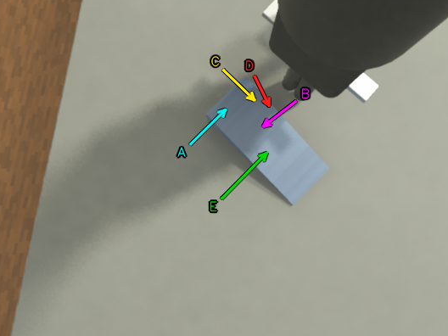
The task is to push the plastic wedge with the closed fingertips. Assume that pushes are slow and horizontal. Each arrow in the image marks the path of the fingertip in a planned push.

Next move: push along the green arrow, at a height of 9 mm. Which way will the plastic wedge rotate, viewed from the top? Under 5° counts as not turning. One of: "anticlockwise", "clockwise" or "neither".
anticlockwise
